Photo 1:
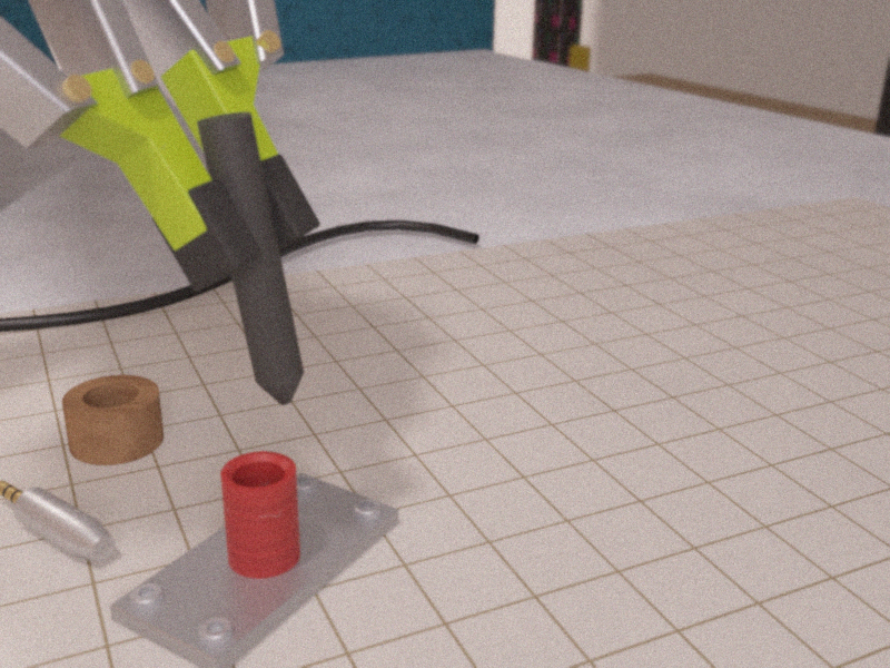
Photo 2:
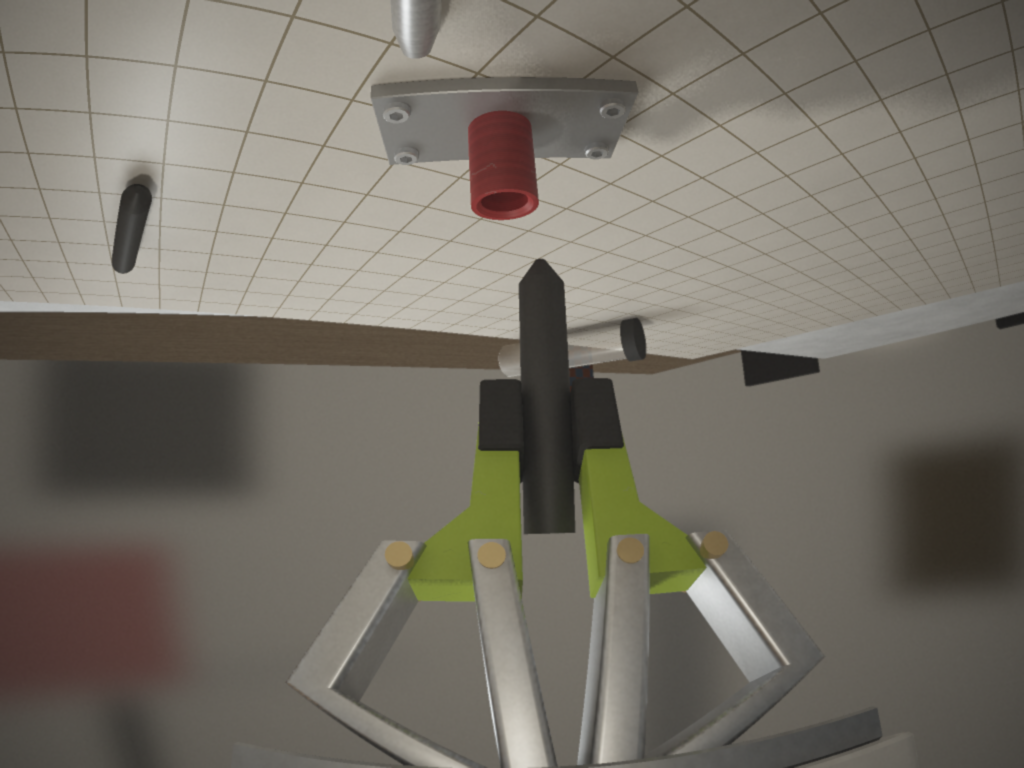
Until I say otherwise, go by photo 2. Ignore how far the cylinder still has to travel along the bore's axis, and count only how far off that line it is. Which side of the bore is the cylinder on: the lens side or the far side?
the far side
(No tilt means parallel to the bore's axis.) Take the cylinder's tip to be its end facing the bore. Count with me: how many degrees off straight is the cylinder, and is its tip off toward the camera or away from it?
8 degrees, away from the camera.
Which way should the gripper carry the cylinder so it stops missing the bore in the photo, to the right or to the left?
It should carry it to the left.
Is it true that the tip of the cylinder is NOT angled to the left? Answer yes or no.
yes
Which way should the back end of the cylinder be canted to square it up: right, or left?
It should be canted right.
